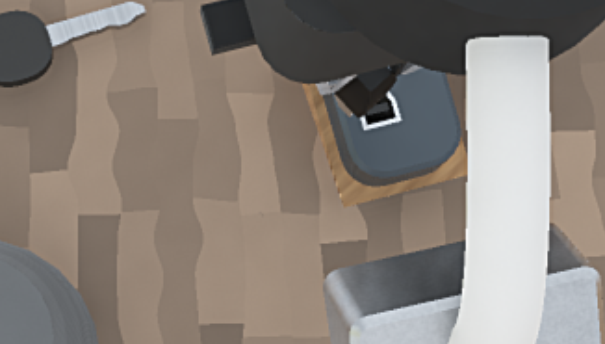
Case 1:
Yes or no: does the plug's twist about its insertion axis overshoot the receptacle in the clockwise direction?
No
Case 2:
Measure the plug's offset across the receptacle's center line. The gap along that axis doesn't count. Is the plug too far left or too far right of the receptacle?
left
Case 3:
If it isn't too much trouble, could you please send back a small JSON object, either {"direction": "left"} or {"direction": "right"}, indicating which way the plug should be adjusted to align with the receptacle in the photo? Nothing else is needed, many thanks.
{"direction": "right"}
